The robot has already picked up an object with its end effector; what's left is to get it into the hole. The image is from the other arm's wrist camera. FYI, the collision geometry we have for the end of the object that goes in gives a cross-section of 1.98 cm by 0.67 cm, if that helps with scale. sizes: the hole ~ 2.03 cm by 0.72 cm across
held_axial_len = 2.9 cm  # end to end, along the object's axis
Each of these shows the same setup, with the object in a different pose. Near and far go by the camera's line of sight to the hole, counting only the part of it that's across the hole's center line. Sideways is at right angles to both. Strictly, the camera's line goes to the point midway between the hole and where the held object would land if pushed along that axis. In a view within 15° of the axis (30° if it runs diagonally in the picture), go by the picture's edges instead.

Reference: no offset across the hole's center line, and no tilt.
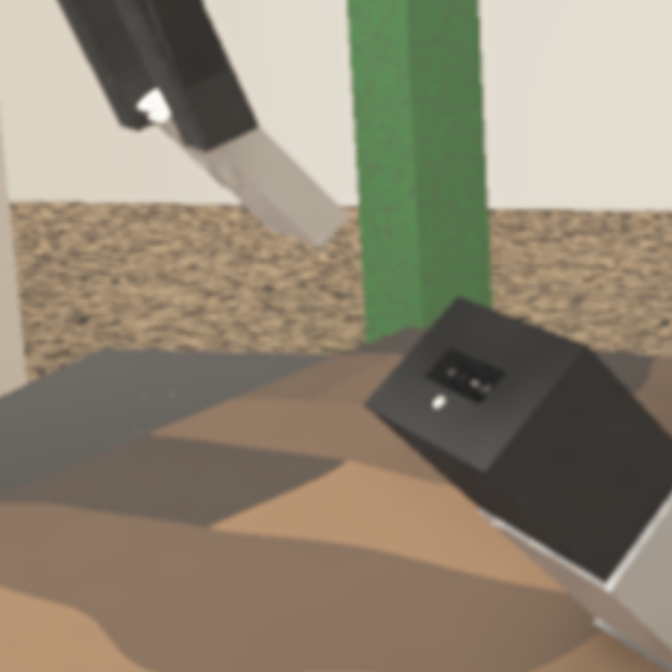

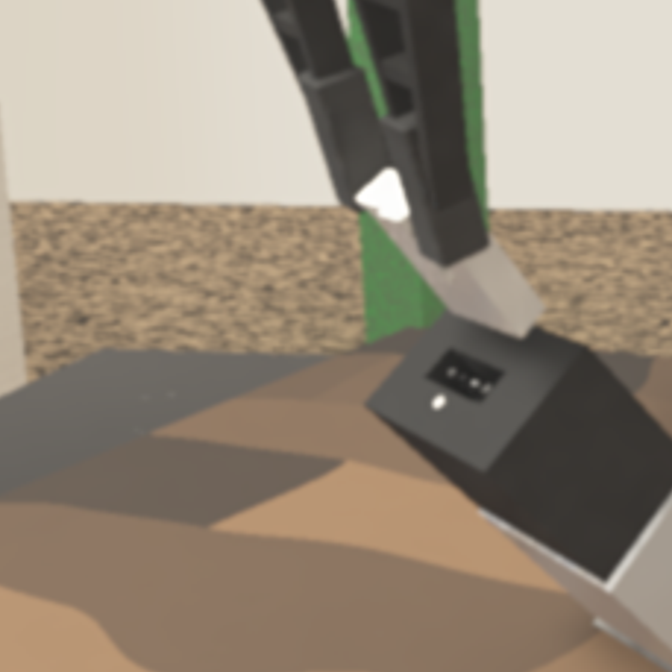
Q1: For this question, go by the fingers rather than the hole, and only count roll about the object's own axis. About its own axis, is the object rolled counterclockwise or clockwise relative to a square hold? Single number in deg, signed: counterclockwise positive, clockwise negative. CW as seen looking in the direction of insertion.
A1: 8
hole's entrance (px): (464, 374)

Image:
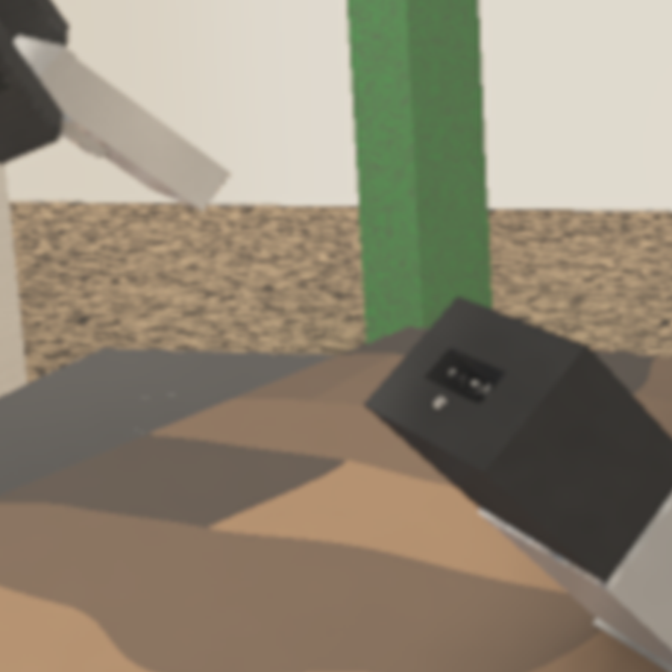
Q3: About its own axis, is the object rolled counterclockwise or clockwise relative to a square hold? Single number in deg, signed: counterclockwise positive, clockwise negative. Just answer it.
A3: 28
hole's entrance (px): (464, 374)

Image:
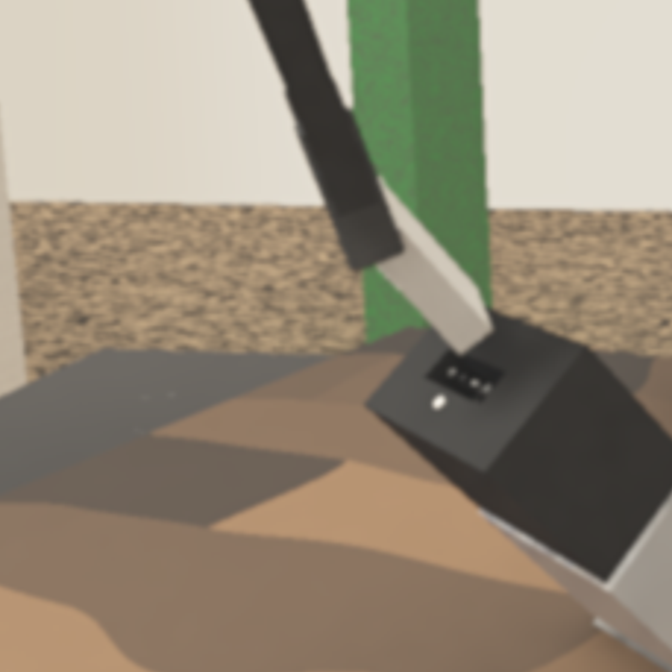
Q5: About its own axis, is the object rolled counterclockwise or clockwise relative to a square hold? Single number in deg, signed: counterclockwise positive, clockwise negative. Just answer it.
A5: -4
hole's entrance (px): (464, 374)

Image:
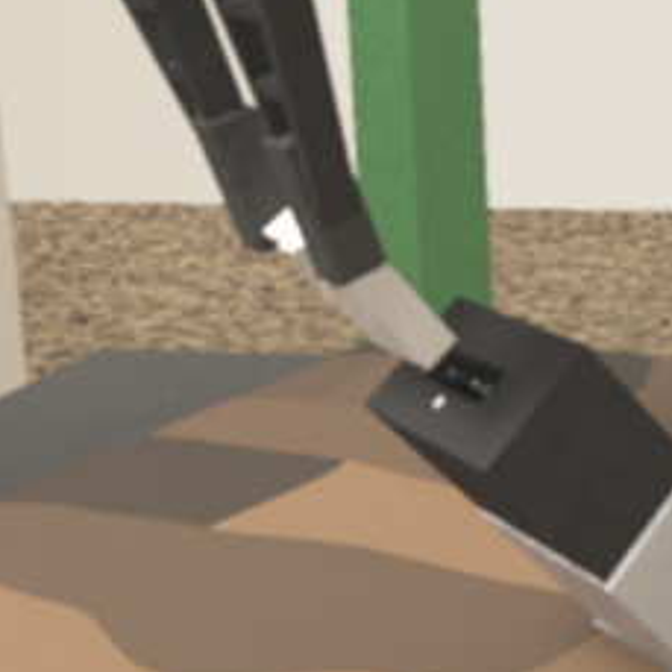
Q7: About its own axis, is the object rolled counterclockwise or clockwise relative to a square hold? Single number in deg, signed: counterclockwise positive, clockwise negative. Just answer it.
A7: 0
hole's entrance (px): (464, 374)
